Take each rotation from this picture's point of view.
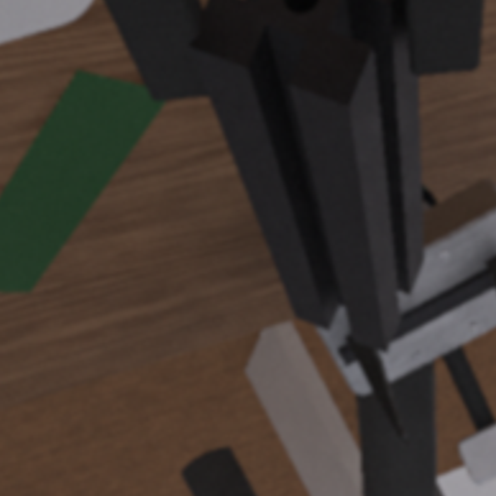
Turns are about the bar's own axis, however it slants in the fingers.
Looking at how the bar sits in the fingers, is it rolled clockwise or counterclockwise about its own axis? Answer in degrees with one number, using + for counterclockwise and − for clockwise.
-26
